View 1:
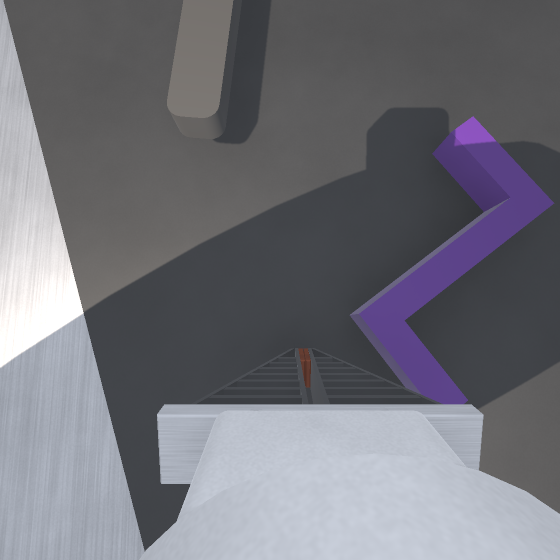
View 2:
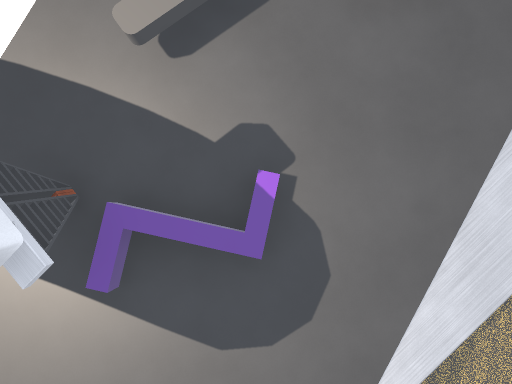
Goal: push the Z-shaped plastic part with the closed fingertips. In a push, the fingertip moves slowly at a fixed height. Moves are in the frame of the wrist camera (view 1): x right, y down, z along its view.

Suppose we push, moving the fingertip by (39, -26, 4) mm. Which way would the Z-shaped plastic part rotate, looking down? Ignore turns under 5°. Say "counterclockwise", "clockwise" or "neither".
neither

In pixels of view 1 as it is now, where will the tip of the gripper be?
(381, 306)

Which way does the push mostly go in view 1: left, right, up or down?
right

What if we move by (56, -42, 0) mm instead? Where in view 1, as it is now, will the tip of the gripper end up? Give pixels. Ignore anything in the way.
(420, 273)

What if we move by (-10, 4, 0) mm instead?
(282, 367)
